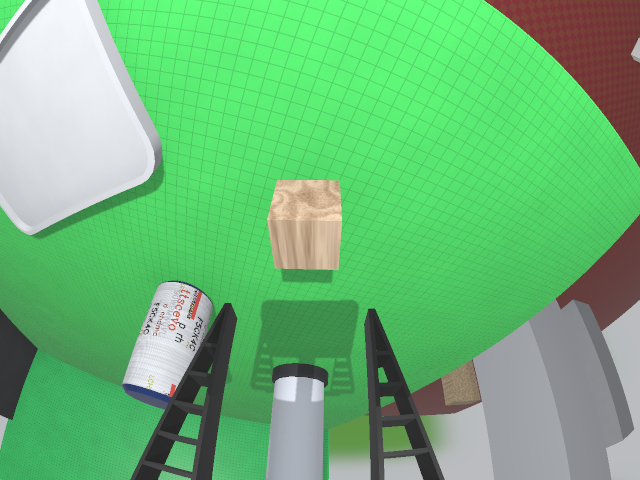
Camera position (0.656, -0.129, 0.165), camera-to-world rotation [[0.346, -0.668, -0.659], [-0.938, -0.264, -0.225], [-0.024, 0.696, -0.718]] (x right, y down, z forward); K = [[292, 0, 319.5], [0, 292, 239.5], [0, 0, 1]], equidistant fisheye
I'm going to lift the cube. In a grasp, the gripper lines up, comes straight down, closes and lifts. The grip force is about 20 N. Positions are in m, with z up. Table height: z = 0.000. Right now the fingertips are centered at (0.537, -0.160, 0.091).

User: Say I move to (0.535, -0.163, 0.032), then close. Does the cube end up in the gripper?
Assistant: Yes
